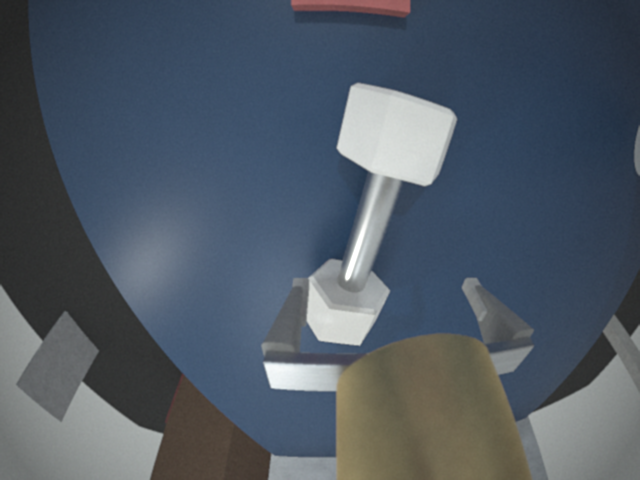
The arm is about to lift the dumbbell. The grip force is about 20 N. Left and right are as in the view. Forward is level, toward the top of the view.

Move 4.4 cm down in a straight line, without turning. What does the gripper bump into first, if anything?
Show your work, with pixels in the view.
Path of the gripper's tip: [391, 284] to [378, 238]
Height above the table: 9.5 cm to 5.1 cm
Nothing is in the way.
Answer: Nothing
